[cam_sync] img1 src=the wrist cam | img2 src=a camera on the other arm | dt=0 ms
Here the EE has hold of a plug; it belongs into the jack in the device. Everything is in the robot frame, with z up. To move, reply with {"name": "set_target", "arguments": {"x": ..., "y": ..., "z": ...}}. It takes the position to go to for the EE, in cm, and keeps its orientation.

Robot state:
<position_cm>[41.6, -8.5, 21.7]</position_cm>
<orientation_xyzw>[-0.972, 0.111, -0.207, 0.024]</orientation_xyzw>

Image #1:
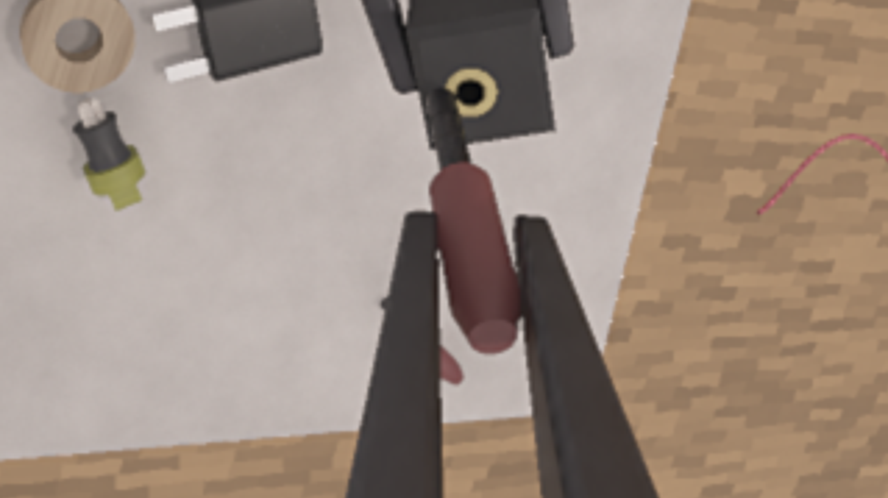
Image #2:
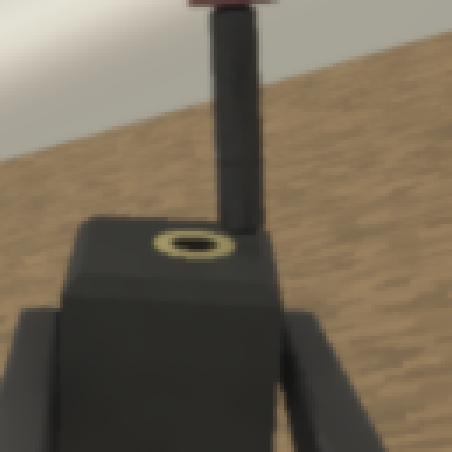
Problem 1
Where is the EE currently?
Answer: [41.6, -8.5, 21.7]
